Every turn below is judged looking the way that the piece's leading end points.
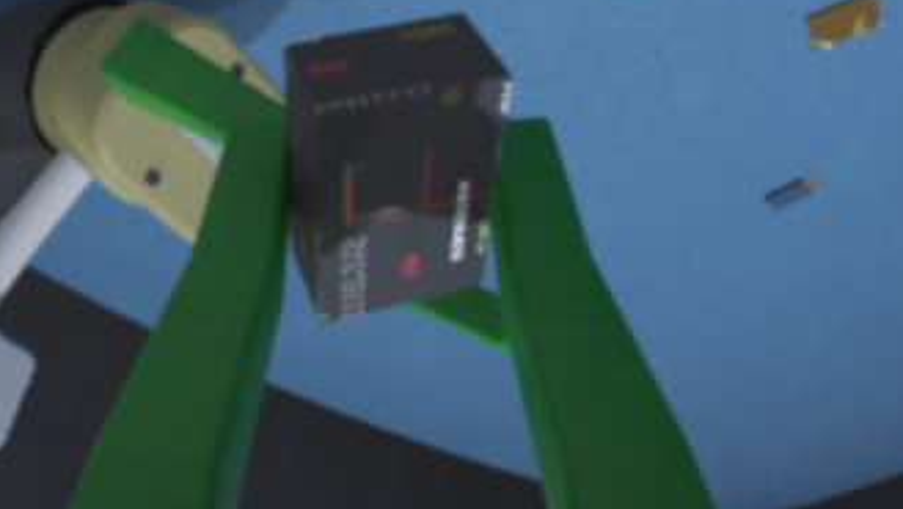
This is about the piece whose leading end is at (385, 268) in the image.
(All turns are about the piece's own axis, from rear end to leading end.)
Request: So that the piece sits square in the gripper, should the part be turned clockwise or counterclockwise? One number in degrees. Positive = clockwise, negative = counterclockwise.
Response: 20

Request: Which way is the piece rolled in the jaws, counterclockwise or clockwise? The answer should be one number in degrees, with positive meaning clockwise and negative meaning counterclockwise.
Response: -20
